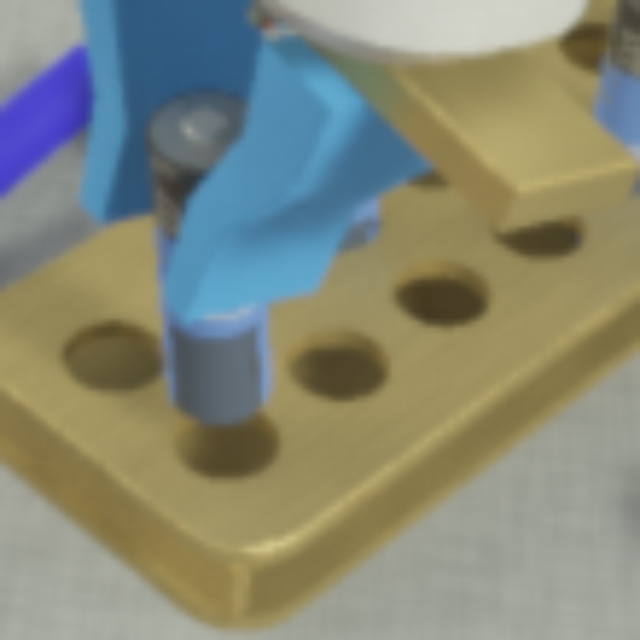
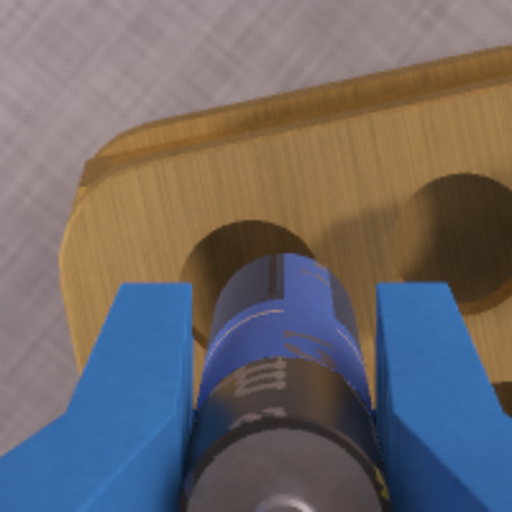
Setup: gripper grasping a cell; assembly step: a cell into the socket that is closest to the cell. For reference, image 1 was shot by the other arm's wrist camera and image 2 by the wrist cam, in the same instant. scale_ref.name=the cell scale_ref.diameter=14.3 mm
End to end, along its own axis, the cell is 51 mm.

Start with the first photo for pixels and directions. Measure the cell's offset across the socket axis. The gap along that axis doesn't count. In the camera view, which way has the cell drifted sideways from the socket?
To the left
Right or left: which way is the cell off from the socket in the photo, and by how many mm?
Left, 1.4 mm
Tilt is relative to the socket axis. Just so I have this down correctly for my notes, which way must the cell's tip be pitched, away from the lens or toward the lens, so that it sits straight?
Toward
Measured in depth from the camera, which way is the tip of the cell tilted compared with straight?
Away from the camera
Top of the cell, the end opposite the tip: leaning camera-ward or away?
Camera-ward
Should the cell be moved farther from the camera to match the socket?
No
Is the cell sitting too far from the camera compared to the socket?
Yes
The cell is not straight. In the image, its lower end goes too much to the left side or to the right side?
right
